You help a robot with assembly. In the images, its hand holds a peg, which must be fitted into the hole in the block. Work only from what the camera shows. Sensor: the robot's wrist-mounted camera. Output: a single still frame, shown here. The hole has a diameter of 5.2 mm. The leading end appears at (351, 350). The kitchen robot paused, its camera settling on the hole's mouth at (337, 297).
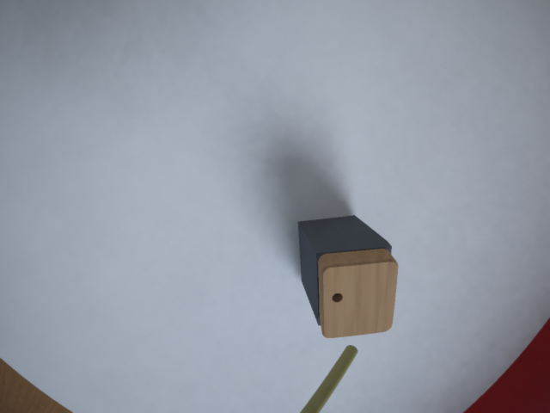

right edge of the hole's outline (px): (342, 296)
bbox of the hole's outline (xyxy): [332, 293, 342, 302]
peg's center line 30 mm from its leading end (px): (312, 409)
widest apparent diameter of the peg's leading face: 13 px
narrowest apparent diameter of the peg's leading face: 9 px
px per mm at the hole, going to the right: 2.1
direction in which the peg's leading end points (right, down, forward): [0.56, -0.28, 0.78]
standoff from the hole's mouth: 38.8 mm
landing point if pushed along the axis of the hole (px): (337, 296)

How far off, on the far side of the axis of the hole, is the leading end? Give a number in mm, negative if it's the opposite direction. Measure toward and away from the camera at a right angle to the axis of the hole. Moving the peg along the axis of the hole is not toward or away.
-0.6
